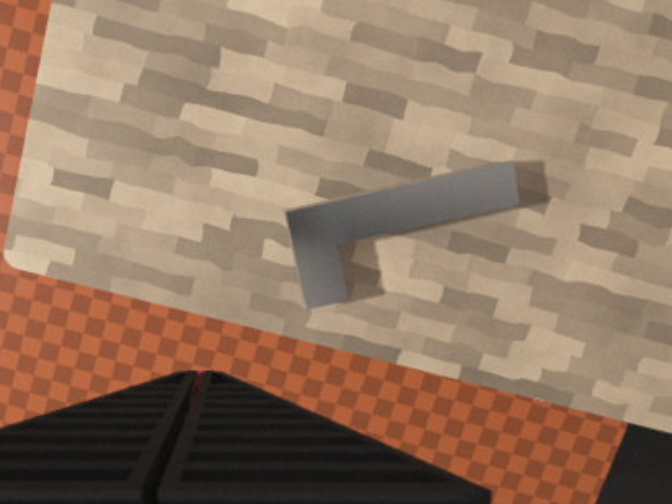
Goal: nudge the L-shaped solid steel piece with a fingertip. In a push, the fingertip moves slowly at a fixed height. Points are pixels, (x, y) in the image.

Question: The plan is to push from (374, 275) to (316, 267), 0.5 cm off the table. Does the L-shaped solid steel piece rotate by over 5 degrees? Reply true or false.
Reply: true
